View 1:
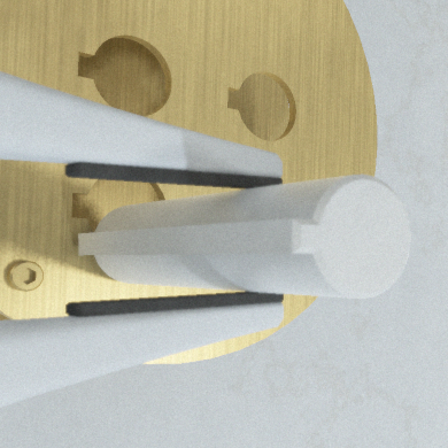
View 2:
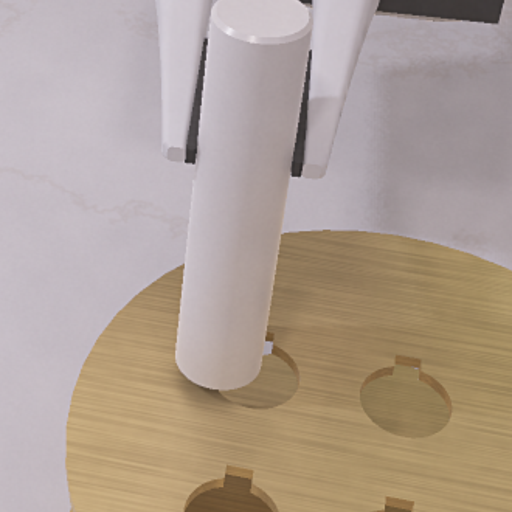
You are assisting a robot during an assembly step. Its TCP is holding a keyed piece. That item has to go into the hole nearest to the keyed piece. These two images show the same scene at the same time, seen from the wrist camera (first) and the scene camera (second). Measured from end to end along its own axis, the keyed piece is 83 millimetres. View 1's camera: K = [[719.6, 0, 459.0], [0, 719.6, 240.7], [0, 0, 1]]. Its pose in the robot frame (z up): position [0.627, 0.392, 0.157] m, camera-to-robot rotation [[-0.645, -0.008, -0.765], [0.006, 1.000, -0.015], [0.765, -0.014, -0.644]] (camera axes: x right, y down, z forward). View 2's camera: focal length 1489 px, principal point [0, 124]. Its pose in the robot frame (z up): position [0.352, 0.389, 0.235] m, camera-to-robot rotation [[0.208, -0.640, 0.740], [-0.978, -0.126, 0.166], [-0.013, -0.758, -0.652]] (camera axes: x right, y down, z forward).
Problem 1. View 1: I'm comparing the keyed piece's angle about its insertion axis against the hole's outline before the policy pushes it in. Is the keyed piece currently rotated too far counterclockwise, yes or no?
Yes.
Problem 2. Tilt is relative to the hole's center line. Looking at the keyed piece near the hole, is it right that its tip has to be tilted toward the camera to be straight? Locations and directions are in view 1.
Yes
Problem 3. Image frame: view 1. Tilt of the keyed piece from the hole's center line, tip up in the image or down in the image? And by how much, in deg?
0°
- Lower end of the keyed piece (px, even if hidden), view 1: [133, 244]
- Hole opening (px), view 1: [128, 209]
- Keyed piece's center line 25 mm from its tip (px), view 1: [183, 242]
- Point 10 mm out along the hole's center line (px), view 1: [150, 207]
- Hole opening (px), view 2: [255, 373]
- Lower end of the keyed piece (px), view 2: [217, 361]
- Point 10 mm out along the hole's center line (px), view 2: [260, 340]
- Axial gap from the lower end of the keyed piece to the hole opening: 2 mm
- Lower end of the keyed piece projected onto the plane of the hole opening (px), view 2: [216, 368]
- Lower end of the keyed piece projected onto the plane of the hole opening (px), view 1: [128, 244]
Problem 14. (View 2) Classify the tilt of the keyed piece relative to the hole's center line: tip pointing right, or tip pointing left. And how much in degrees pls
0°
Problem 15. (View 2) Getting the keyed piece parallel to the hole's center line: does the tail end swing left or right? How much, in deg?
0°
